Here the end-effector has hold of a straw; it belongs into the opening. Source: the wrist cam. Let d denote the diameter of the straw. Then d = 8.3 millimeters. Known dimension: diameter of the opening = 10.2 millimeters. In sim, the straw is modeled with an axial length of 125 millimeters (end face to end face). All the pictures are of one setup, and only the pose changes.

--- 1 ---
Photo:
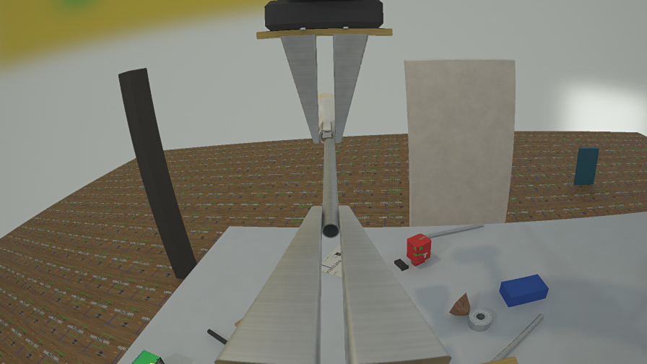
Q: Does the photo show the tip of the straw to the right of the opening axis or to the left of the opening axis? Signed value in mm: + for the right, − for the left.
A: 2.0
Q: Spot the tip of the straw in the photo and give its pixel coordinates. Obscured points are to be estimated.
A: (329, 143)
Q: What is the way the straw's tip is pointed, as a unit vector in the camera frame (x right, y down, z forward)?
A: [0.01, -0.42, 0.91]

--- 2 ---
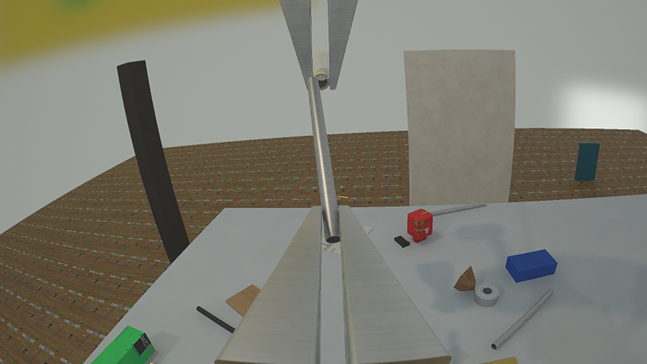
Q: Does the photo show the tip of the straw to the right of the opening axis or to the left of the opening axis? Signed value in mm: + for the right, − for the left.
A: -5.7
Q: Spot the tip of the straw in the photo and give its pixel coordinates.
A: (312, 81)
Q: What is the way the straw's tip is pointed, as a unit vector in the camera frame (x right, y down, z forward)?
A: [-0.10, -0.79, 0.60]

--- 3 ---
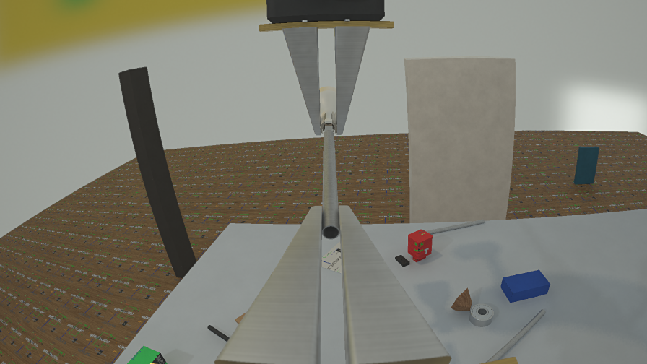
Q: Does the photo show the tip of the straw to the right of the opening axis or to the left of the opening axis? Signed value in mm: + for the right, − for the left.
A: 0.0
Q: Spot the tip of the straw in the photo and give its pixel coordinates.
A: (328, 134)
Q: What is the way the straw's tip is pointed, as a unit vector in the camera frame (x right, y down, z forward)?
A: [0.01, -0.48, 0.88]

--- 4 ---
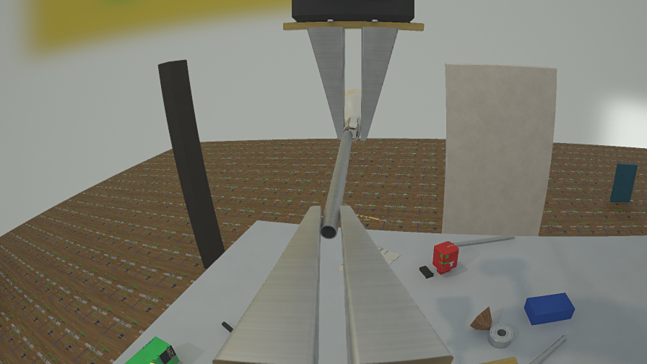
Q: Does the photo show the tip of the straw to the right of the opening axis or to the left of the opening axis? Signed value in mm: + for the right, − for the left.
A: -3.0
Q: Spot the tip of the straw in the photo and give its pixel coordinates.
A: (347, 135)
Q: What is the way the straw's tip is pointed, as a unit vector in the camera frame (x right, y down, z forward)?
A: [0.13, -0.47, 0.87]

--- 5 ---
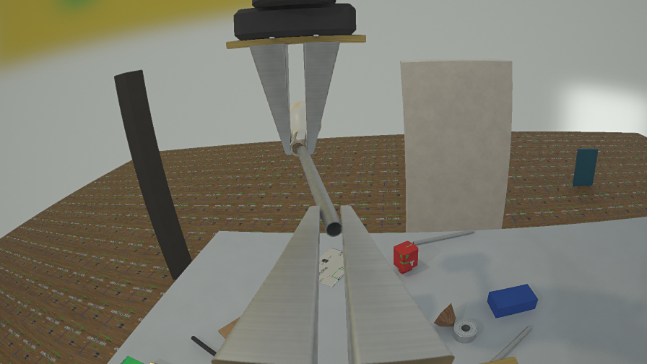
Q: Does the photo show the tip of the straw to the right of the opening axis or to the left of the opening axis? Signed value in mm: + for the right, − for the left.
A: 3.6
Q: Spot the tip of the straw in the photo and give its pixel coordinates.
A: (302, 150)
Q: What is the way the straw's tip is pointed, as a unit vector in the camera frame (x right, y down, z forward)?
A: [-0.18, -0.36, 0.91]

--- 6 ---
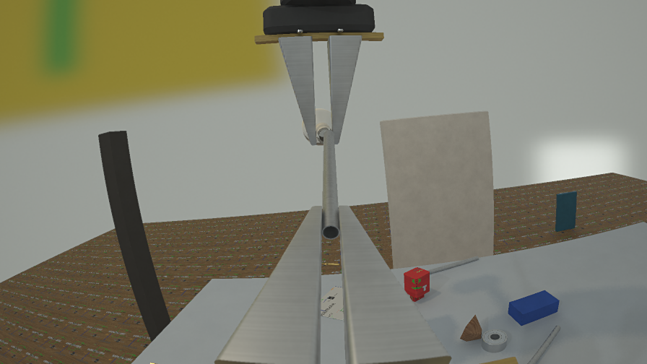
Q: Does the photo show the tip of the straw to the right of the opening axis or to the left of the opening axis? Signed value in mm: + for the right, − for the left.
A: 2.2
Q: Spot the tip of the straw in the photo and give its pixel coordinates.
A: (328, 134)
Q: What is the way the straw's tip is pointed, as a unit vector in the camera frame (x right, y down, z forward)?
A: [0.01, -0.48, 0.88]

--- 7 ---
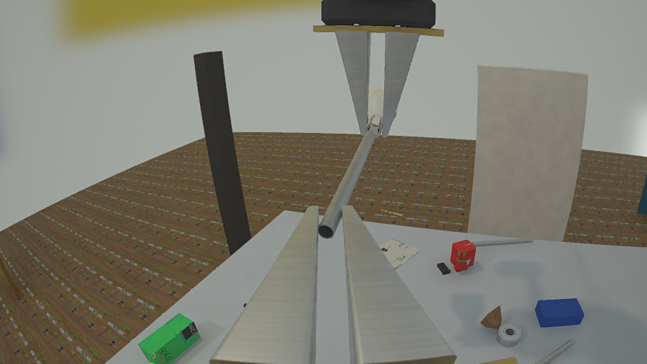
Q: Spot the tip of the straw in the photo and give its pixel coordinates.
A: (370, 135)
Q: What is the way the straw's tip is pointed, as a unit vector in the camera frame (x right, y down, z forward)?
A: [0.29, -0.47, 0.84]

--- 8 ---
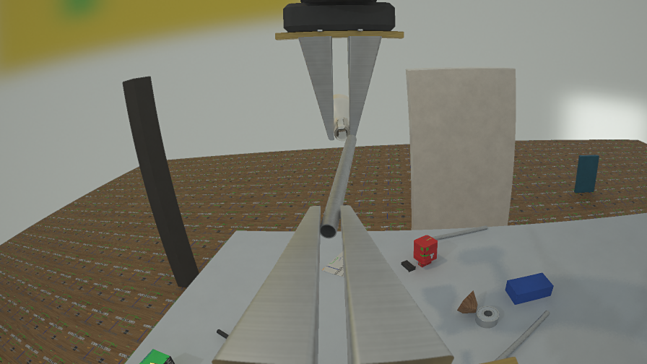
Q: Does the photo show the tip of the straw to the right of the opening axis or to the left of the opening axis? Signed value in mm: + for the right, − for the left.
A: 6.7
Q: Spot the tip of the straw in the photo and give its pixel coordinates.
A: (351, 139)
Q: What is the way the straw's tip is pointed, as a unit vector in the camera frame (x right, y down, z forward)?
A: [0.16, -0.44, 0.88]
